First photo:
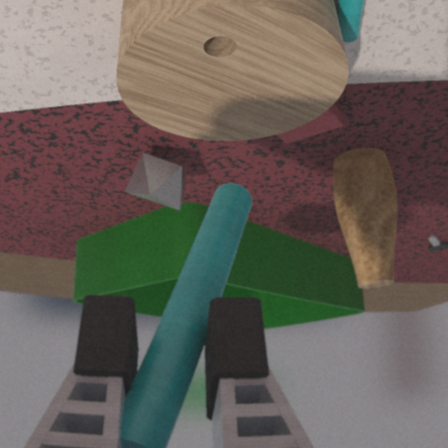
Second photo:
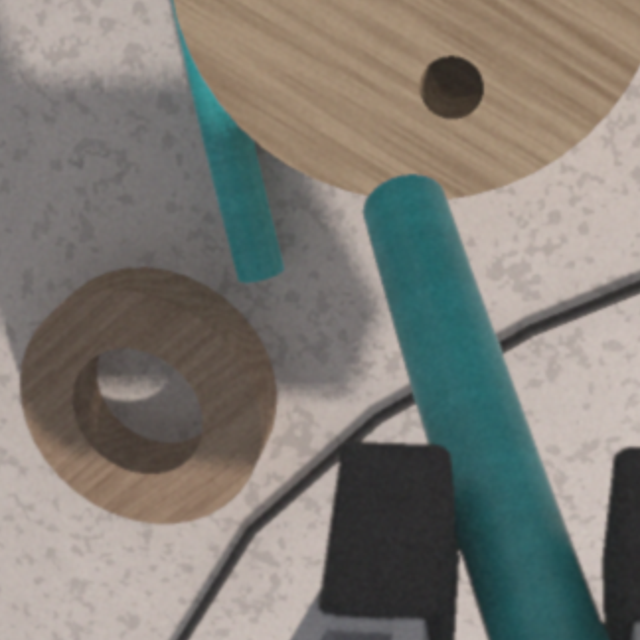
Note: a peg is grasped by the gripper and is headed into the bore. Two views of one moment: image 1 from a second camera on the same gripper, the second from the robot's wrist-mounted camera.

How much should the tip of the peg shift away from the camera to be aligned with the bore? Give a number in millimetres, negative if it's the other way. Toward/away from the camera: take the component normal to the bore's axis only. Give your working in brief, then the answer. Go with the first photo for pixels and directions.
Tip at (233, 199), bore at (219, 46)
Gap along the axis ≈ 47.3 mm
Pushed straight in, it lands at (224, 37)
Its miss has a component of 8.7 px closer to the camera
Scale that way ≈ 2.26 px/mm
Offset = 8.7 / 2.26 = 3.8 mm
=> 3.8
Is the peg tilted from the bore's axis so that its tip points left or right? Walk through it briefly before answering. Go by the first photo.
Tip at (233, 199)
50 mm back along its center line: (161, 383)
If it were straight, that would be at (238, 423)
The difference has a component of 68.5 px left
At about 5.44 px/mm, that's 68.5 / 5.44 = 12.6 mm
Its back end leans asin(12.6 / 50) = 15° that way, so its tip points right
=> Right
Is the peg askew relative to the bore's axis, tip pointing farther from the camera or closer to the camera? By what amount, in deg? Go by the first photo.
Farther, 30 degrees
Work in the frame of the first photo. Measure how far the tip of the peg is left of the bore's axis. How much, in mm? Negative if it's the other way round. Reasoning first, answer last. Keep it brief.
Tip at (233, 199), bore at (219, 46)
Gap along the axis ≈ 47.3 mm
Pushed straight in, it lands at (224, 37)
Its miss has a component of 5.2 px right
Scale that way ≈ 3.6 px/mm
Offset = 5.2 / 3.6 = 1.4 mm
=> -1.4
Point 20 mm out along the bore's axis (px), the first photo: (223, 106)
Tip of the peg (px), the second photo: (404, 206)
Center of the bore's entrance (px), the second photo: (451, 87)
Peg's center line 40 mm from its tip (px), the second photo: (512, 537)
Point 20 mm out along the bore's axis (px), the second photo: (438, 115)
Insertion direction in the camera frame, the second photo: [0.01, -0.25, 0.97]
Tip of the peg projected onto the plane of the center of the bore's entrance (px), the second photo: (445, 114)
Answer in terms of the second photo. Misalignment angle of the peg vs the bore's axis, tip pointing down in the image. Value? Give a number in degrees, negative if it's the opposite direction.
-27
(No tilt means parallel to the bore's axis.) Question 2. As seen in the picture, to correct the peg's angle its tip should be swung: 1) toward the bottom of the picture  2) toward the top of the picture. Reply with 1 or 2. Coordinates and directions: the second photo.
1
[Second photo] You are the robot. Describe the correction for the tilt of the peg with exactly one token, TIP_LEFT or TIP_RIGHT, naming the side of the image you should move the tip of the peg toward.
TIP_RIGHT
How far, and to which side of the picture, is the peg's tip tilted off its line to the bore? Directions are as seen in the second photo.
18° to the left
